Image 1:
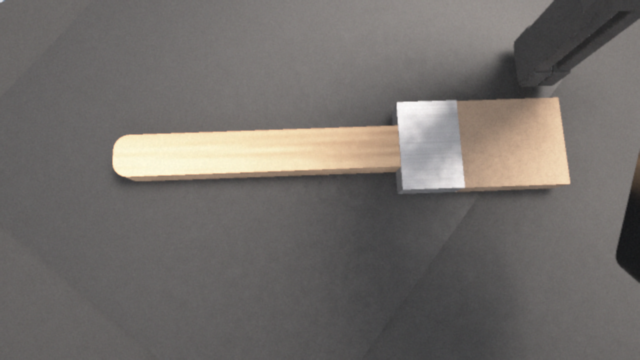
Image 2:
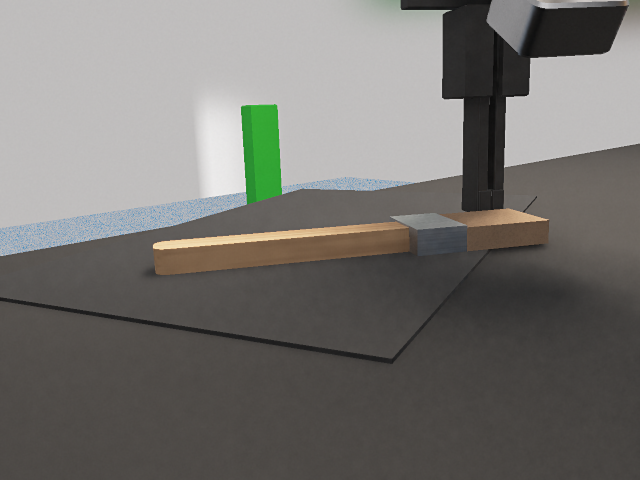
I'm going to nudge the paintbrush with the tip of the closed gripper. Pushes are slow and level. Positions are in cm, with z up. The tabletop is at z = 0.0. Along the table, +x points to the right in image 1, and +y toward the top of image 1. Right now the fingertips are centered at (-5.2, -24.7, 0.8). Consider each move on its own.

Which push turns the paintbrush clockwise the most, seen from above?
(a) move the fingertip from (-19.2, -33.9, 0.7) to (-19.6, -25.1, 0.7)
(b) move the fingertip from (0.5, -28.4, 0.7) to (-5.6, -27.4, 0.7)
(a)

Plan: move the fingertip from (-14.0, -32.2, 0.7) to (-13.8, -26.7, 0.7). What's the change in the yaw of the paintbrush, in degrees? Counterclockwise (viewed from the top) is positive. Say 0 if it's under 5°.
-26

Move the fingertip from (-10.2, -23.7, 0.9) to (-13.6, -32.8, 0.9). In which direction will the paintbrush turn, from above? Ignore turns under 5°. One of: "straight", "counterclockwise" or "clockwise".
clockwise

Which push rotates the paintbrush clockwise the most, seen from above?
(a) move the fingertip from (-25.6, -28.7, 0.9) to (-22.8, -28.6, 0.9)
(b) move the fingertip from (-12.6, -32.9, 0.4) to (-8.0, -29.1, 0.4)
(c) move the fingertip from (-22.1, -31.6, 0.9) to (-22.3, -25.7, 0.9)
(c)

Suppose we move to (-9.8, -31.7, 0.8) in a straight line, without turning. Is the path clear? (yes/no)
no

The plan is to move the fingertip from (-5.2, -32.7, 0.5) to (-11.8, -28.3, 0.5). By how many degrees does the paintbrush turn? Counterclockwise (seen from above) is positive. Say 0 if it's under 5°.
16
